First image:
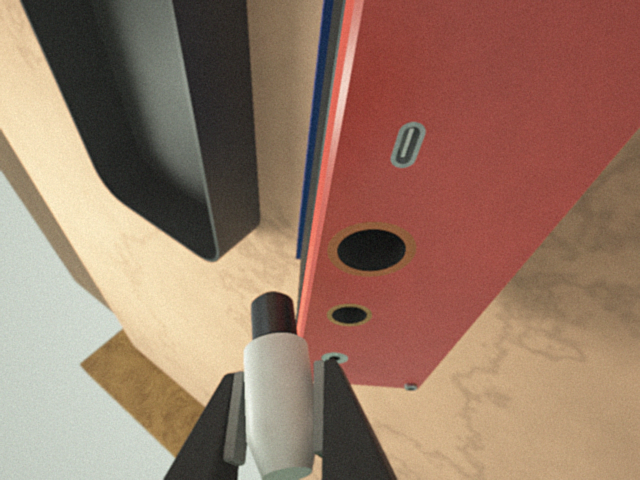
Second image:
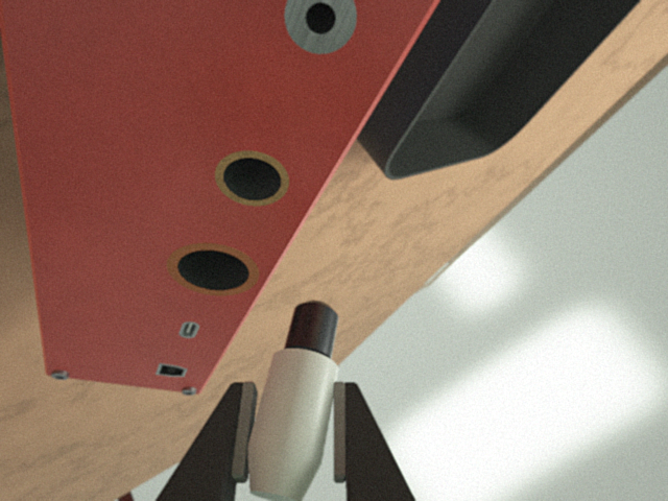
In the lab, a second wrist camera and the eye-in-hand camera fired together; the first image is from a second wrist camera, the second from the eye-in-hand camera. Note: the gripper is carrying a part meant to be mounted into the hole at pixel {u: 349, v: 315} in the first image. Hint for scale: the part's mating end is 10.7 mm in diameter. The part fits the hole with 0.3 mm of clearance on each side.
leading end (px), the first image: [271, 300]
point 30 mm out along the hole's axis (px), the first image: [350, 413]
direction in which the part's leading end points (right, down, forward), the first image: [-0.15, -0.72, 0.68]
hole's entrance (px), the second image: [252, 180]
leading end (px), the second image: [317, 308]
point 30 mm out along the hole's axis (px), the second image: [234, 314]
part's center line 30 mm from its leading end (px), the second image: [288, 440]
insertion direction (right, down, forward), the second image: [-0.03, -0.78, 0.62]
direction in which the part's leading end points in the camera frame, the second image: [0.17, -0.77, 0.61]
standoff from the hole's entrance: 10.8 mm
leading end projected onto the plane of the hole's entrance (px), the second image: [317, 271]
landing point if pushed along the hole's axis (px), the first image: [276, 265]
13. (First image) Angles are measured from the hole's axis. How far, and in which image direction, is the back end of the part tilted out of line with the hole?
11° to the right
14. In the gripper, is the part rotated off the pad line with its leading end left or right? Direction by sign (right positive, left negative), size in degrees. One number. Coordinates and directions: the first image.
-10
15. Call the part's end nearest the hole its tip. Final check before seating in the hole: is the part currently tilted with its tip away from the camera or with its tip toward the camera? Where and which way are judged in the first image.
It is tilted with its tip 4° away from the camera.
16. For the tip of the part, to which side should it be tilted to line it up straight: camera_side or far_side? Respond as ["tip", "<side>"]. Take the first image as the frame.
["tip", "camera_side"]
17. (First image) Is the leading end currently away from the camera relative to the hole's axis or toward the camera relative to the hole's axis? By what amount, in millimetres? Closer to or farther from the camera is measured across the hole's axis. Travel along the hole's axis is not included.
toward, 25.2 mm
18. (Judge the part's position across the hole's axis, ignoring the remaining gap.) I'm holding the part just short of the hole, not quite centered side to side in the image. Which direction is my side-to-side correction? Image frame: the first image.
Rightward.
